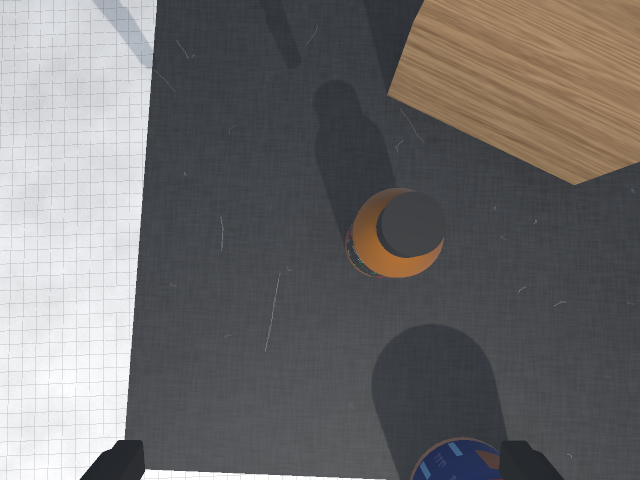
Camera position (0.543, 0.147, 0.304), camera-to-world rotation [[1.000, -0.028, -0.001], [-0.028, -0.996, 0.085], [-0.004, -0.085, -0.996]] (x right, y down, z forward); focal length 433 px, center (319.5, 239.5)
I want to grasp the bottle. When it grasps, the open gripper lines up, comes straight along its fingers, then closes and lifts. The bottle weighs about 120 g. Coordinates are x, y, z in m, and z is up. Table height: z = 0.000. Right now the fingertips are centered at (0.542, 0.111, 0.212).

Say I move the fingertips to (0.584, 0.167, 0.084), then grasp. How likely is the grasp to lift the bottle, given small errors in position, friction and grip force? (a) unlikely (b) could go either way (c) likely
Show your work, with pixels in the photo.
Open fingertips: (329, 234) and (471, 234)
Their height above the table: 0.084 m
Way in: clear.
The fingers overlap it by 0.036 m from their tips.
Width at the pads: 0.043 m
Once gripped, the pads press on it about 30° from head-on.
Weight: about 120 g
Center of mass: (389, 237)
The pads can hold that.
Answer: c
